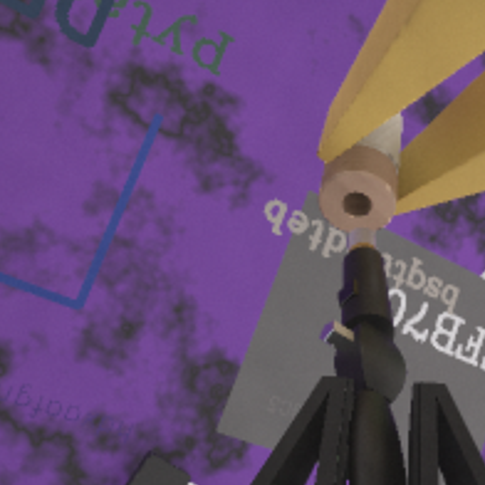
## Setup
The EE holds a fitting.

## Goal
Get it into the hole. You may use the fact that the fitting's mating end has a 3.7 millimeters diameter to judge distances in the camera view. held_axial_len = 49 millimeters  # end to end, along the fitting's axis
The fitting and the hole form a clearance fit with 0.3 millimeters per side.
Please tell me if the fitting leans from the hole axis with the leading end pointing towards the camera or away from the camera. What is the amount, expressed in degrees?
Away, 6.1°
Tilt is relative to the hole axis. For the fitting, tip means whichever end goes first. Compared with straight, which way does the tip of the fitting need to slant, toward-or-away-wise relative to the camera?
Toward the camera
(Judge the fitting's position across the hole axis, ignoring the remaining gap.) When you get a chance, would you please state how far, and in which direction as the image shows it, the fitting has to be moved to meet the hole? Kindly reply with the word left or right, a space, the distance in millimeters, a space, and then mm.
left 1 mm
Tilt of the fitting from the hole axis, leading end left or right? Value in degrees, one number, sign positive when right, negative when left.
-5.8
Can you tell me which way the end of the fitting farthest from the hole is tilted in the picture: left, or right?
Right
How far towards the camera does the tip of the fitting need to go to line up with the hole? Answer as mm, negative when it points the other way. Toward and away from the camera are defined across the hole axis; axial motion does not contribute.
-2
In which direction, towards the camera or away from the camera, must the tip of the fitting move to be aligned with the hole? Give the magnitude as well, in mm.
Away, 2 mm
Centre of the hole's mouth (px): (356, 204)
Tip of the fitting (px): (361, 238)
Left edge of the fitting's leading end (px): (347, 237)
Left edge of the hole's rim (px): (342, 202)
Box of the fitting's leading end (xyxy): [347, 226, 375, 249]
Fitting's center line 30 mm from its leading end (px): (373, 404)
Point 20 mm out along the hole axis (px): (344, 302)
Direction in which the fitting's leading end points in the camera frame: [-0.08, -0.64, 0.76]
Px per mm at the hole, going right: 7.1
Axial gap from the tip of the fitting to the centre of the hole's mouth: 9 mm
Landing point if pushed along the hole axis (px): (366, 195)
